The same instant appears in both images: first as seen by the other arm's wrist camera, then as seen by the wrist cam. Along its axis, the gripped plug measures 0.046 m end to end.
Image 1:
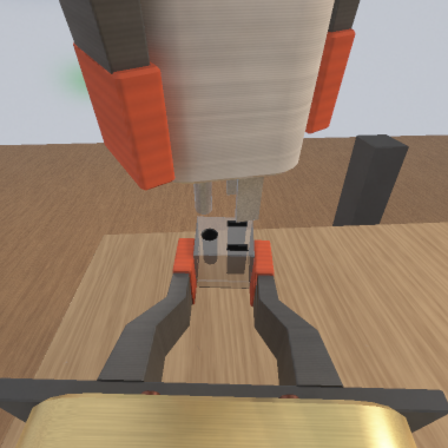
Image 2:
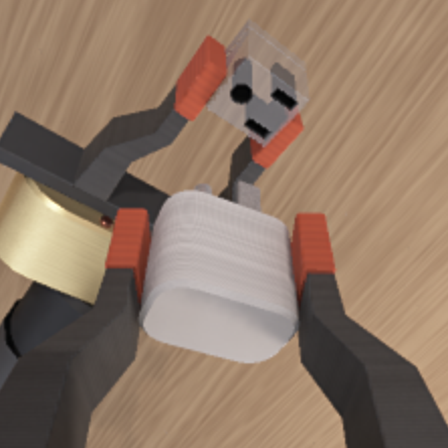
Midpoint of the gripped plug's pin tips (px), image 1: [224, 208]
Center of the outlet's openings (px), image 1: [224, 234]
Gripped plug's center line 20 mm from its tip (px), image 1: [225, 138]
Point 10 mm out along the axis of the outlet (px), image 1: [225, 215]
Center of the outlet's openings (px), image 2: [257, 105]
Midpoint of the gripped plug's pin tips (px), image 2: [222, 195]
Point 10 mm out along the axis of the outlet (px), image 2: [256, 124]
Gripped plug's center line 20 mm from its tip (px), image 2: [221, 245]
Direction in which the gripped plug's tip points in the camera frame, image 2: [0.02, -0.73, 0.68]
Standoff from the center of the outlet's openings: 27.1 mm
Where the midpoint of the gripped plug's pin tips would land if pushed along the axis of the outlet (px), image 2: [226, 138]
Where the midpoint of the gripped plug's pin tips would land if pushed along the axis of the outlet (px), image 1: [222, 265]
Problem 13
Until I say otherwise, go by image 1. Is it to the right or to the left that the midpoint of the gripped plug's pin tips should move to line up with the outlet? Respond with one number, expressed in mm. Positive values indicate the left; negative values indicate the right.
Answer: -0.4
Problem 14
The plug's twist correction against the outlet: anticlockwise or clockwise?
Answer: The twist correction is clockwise.
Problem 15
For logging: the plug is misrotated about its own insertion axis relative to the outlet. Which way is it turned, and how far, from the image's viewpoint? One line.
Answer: counterclockwise 12 degrees
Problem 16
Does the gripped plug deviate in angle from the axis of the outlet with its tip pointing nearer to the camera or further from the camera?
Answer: Nearer
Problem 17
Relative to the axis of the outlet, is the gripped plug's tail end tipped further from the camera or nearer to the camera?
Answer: Further
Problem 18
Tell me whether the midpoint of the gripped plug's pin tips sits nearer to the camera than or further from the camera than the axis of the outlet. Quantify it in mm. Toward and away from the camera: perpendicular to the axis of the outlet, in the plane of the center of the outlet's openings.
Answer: 15.1 mm nearer
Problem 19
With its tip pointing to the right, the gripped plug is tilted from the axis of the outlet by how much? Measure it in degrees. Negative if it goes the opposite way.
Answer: 1
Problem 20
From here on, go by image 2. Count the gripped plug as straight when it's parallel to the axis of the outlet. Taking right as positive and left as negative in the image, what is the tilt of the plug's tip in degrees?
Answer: -2°
